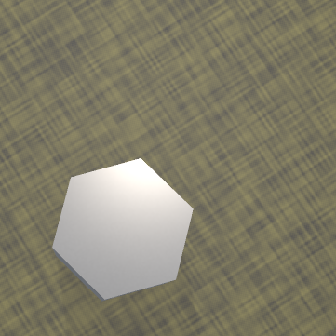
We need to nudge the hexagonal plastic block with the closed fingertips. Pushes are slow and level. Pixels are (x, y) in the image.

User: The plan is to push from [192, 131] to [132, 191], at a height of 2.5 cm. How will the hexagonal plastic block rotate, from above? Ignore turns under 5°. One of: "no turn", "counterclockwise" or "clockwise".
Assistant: counterclockwise
